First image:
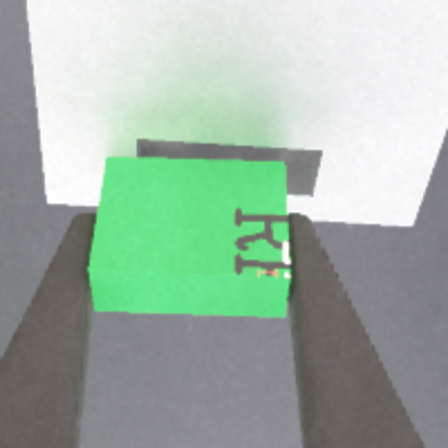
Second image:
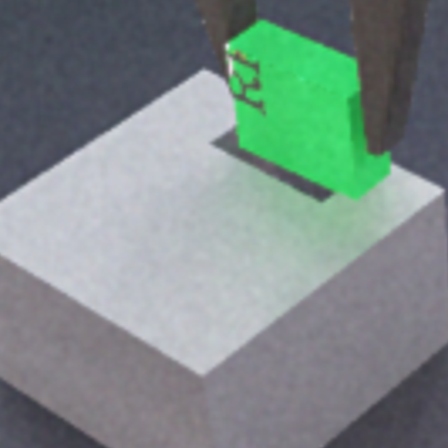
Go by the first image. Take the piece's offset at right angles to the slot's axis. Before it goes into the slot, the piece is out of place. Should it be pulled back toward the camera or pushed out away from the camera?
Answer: Pulled back
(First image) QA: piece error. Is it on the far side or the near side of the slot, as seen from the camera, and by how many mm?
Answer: Far side, 3.1 mm
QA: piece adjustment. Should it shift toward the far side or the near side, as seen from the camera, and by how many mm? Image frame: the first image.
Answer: Near side, 3.1 mm
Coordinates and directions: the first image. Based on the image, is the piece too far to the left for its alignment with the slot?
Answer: Yes
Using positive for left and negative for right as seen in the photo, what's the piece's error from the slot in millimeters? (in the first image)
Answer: +5.7 mm
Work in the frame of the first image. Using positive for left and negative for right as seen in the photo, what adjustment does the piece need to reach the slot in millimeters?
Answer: -5.7 mm
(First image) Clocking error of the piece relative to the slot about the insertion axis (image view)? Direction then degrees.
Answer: CCW 3 deg
